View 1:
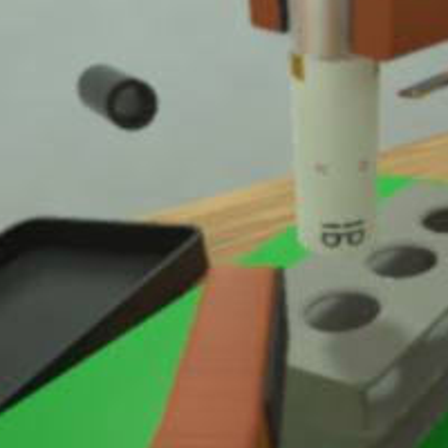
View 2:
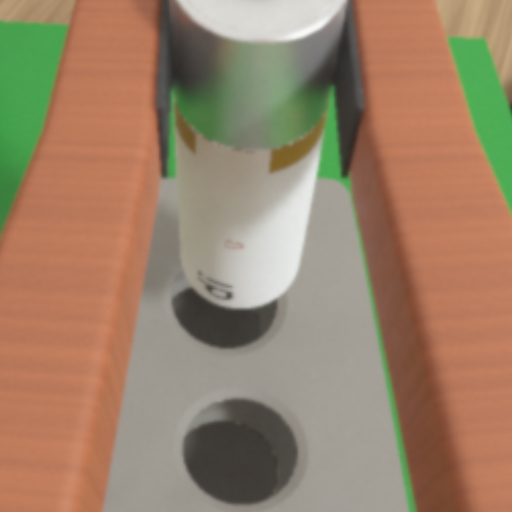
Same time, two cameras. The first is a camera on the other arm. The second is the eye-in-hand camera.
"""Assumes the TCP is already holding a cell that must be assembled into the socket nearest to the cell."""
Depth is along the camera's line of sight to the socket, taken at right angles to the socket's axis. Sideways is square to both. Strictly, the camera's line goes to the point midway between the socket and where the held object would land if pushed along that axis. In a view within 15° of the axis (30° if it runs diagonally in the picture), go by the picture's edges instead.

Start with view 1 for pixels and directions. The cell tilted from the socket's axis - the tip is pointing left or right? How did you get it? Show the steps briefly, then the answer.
Tip at (337, 236)
50 mm back along its center line: (334, 23)
If it were straight, that would be at (305, 19)
The difference has a component of 28.0 px right
At about 4.91 px/mm, that's 28.0 / 4.91 = 5.7 mm
Its back end leans asin(5.7 / 50) = 7° that way, so its tip points left
=> Left
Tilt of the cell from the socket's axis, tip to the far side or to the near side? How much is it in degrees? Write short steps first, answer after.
If it were straight, the cell would be seen about 65° from end-on
It's seen about 59° from end-on
Its back end leans 65 - 59 = 6° to the near side, so its tip points to the far side
=> Far side, 6°
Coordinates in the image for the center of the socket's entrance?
(342, 308)
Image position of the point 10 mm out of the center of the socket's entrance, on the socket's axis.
(336, 272)
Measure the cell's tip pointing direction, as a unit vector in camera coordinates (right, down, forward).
[0.00, 0.86, 0.50]
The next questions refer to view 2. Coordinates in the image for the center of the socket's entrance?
(225, 297)
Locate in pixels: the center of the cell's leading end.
(240, 255)
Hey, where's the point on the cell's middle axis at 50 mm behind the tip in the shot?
(253, 60)
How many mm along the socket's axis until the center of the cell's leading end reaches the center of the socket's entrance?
19.0 mm
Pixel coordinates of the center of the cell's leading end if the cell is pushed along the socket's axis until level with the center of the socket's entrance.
(219, 302)
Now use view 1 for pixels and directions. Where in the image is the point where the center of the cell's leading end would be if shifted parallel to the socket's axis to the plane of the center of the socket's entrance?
(348, 307)
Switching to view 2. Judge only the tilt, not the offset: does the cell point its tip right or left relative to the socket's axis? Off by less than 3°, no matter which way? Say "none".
Right
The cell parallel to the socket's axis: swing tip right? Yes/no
No
